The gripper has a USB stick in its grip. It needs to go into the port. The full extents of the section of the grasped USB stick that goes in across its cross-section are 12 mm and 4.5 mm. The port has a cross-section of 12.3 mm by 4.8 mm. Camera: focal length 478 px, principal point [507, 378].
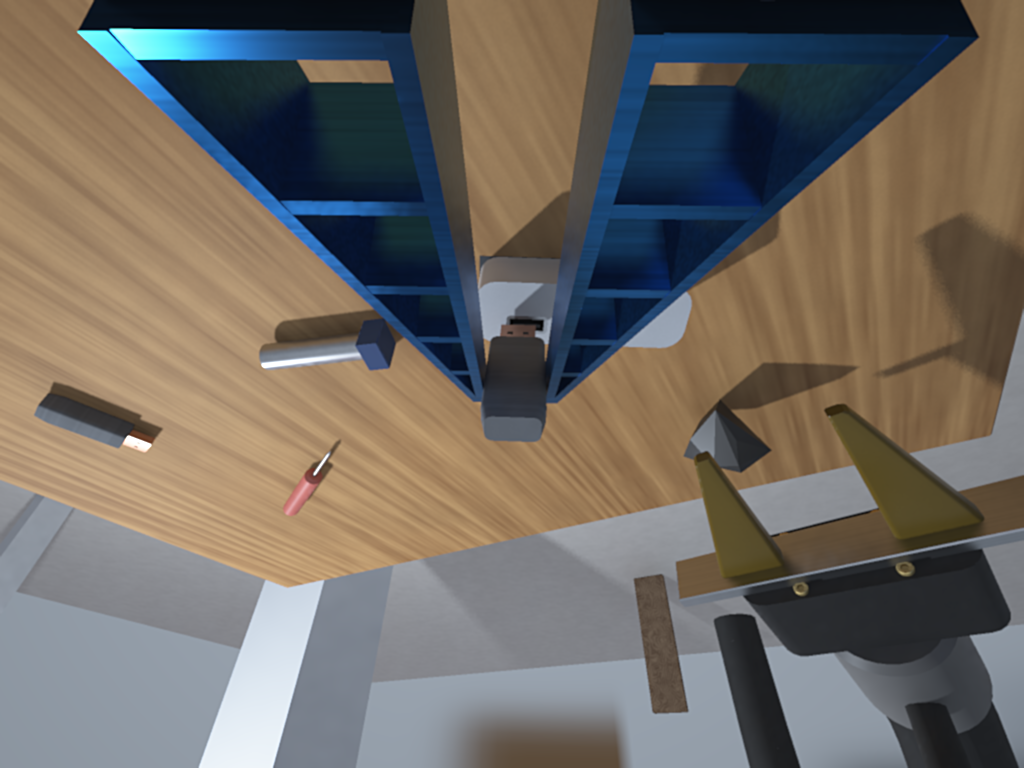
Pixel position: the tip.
[518, 330]
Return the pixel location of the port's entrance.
[526, 324]
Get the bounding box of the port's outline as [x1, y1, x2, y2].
[509, 318, 544, 331]
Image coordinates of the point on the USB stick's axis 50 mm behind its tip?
[512, 425]
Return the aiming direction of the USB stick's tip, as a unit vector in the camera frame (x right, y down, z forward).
[0.05, -0.59, 0.81]
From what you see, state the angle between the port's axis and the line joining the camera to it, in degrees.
29.6°
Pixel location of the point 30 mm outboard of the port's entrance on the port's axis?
[527, 374]
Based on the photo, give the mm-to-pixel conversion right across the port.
2.8
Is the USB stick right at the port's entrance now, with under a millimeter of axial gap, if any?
no
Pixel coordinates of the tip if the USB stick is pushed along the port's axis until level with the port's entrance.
[518, 326]
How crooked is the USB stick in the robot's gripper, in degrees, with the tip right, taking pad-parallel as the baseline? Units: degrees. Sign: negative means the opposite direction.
1.3
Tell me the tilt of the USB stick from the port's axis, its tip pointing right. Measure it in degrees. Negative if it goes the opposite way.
1.3
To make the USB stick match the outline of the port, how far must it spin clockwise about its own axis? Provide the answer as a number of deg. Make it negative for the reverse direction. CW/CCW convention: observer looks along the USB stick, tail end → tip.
1.3
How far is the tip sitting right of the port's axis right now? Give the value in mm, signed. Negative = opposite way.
-2.9
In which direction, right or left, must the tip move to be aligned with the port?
right
